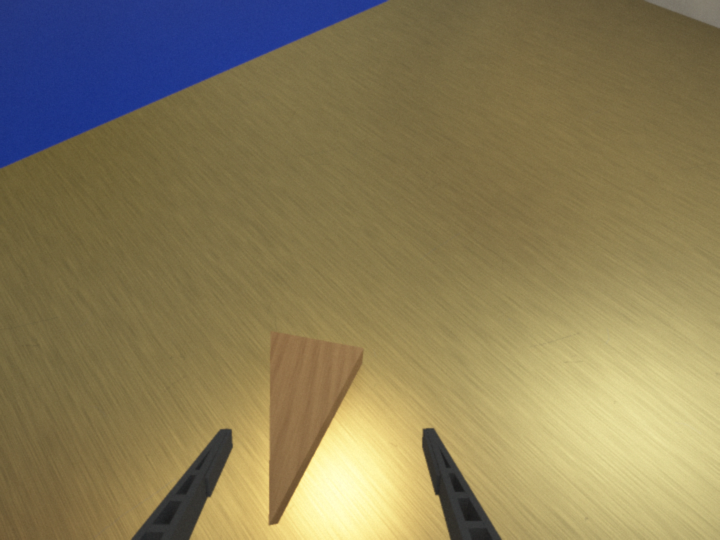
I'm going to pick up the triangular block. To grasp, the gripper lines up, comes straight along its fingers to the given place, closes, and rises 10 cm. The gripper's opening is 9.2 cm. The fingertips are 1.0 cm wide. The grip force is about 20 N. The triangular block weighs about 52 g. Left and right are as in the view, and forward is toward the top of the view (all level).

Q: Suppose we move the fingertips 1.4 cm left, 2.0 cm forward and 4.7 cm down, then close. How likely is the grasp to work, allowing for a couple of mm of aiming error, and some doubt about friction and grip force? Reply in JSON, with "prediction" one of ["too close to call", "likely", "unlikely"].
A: {"prediction": "likely"}

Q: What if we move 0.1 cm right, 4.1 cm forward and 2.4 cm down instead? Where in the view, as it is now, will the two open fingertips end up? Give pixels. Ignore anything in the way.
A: (257, 370) and (411, 370)

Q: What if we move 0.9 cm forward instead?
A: (236, 418) and (421, 417)
